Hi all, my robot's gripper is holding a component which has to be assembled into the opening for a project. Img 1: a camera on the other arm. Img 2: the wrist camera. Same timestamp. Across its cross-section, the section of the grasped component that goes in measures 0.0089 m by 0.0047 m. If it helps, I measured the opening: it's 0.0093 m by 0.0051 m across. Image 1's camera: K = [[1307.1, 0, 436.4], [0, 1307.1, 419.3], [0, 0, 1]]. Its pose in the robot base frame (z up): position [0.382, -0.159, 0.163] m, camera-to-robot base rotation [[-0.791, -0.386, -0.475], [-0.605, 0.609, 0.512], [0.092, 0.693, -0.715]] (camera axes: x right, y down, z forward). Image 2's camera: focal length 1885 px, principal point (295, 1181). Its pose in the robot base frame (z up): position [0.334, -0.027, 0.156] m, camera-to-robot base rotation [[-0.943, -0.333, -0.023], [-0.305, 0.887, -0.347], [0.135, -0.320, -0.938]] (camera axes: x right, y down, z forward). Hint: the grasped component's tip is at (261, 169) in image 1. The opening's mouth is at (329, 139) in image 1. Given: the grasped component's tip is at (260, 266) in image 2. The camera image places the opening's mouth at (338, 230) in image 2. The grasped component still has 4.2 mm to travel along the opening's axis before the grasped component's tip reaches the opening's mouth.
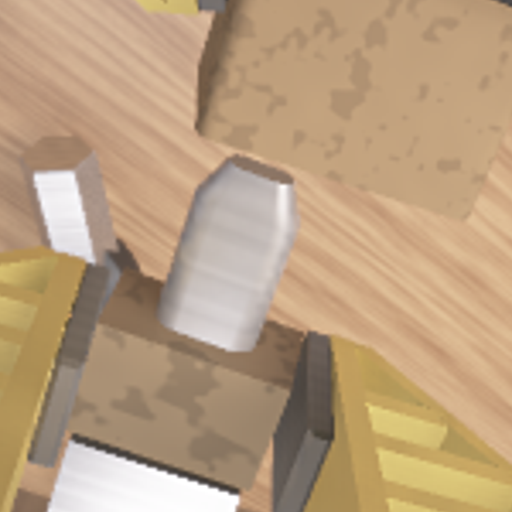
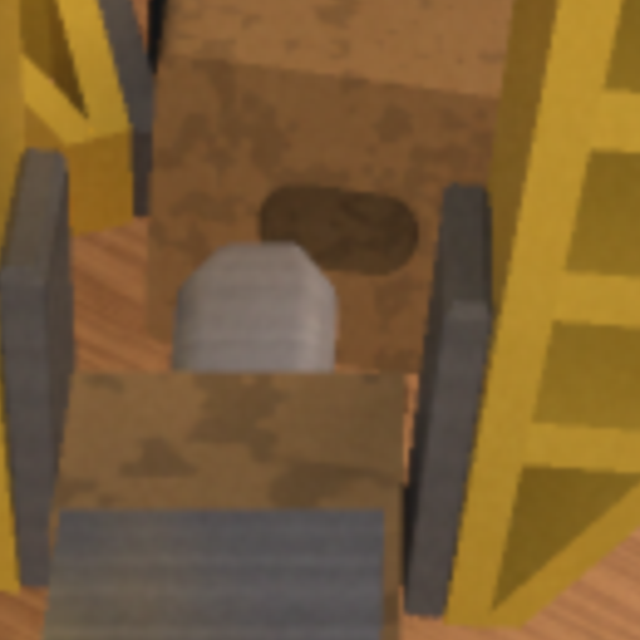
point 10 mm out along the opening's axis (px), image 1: (289, 248)
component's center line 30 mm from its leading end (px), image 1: (160, 457)
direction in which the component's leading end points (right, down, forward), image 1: [0.38, -0.78, -0.49]
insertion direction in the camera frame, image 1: [0.37, -0.81, -0.46]
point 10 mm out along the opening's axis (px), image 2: (332, 340)
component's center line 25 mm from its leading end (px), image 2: (233, 589)
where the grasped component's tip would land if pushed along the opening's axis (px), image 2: (264, 221)
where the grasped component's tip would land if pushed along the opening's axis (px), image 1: (278, 122)
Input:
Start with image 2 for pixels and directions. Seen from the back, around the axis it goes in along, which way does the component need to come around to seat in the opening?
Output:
Clockwise
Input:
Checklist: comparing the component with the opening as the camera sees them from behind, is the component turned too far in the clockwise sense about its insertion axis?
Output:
No
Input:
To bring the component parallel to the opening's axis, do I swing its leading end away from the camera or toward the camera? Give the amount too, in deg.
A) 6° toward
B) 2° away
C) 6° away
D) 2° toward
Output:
B
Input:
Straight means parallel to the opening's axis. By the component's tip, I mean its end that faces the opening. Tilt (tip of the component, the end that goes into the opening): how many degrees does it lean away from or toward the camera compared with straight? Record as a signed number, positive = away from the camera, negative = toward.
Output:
-2°
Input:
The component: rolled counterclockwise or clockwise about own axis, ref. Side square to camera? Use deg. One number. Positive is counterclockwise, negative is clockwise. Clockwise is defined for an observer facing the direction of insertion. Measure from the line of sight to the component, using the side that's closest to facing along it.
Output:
8
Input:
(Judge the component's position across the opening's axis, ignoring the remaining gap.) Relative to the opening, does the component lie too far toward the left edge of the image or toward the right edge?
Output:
It lies too far toward the left edge.
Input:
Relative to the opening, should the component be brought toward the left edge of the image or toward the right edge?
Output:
It should be brought toward the right edge.
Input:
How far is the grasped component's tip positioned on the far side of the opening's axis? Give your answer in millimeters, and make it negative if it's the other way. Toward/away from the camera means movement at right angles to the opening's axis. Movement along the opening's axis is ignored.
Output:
-0.2
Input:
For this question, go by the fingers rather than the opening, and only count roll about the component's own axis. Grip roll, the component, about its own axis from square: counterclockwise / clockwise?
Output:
counterclockwise
